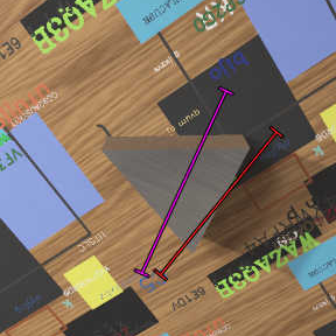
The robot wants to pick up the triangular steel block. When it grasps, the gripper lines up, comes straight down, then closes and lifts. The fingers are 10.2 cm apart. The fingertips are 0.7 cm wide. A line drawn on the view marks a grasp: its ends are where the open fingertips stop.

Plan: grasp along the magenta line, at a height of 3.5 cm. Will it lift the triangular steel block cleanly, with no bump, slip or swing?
No.
